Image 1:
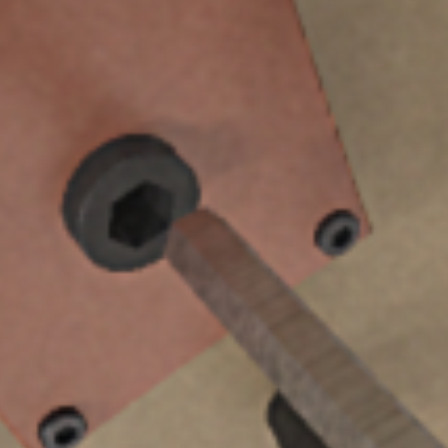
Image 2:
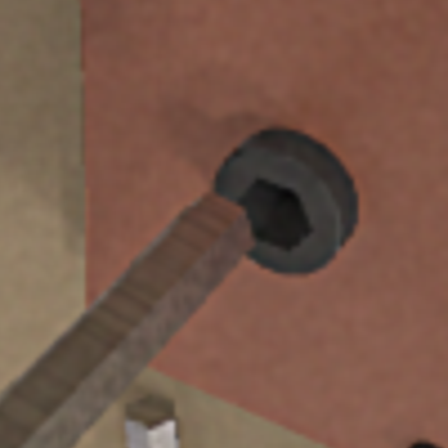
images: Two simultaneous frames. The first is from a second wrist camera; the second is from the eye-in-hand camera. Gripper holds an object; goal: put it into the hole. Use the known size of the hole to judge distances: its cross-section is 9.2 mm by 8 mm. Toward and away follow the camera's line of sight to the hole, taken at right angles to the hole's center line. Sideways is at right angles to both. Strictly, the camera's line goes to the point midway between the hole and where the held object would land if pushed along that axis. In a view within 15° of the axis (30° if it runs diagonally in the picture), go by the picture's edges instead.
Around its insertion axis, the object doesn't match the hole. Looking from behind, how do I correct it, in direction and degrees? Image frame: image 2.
Counter-clockwise by 10°
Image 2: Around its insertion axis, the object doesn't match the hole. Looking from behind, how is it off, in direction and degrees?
Clockwise by 10°
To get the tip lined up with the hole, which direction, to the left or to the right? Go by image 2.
right
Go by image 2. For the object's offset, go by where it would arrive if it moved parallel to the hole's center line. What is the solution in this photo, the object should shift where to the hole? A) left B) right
B
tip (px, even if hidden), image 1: [193, 236]
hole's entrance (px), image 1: [141, 215]
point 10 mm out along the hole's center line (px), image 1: [181, 261]
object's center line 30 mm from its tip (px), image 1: [341, 397]
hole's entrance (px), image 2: [274, 215]
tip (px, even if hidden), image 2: [222, 223]
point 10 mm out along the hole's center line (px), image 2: [230, 264]
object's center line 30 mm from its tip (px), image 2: [61, 393]
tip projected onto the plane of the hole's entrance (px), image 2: [249, 194]
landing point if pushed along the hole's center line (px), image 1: [168, 208]
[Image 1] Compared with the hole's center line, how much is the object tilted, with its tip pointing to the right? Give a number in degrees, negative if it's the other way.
0
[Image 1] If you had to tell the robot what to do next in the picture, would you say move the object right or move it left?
I'd say move it left.
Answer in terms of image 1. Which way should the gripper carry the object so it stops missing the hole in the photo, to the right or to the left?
It should carry it to the left.
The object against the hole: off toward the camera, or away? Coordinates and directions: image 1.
away
